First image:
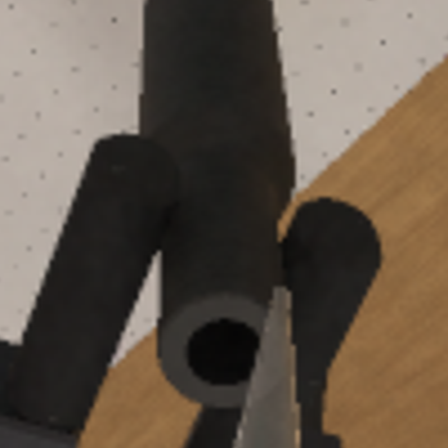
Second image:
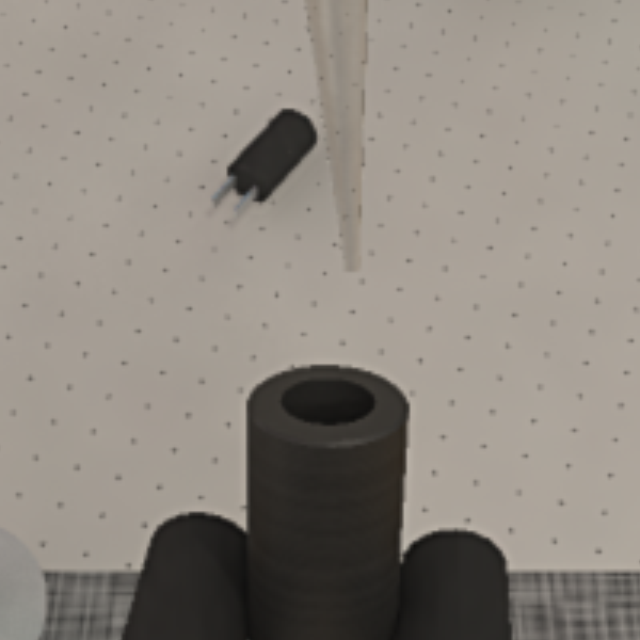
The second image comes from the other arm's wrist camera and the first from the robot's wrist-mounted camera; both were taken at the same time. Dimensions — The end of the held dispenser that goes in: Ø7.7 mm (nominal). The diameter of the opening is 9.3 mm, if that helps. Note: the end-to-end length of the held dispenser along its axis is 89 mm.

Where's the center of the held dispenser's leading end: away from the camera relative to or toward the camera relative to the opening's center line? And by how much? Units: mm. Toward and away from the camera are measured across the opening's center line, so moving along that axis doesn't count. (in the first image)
toward, 12.1 mm

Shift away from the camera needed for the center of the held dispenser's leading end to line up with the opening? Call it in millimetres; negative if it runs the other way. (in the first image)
12.1

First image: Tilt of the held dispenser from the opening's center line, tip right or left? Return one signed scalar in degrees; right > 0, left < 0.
6

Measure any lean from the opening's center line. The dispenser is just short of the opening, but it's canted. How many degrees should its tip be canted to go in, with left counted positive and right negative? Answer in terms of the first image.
+6°

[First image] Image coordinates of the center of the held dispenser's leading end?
(281, 292)

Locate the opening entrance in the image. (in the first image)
(225, 352)

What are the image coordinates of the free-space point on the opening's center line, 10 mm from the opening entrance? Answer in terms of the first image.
(227, 397)

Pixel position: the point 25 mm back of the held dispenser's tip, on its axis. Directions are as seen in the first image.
(270, 418)

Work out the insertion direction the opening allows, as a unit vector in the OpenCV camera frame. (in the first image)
[-0.06, -0.49, 0.87]

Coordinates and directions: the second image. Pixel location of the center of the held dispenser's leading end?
(352, 269)

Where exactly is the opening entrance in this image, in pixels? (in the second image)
(328, 401)

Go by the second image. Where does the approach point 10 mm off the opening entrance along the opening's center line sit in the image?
(330, 308)

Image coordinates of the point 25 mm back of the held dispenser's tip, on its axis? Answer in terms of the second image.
(338, 35)

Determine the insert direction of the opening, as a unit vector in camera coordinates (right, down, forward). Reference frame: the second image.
[-0.04, 0.90, 0.44]

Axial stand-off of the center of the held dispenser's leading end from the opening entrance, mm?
8.2 mm

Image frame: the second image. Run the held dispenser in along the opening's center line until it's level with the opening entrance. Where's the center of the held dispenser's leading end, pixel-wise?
(349, 338)

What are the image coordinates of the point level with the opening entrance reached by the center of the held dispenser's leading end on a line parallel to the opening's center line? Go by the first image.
(277, 258)

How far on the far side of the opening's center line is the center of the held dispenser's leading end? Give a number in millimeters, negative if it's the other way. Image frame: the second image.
13.8
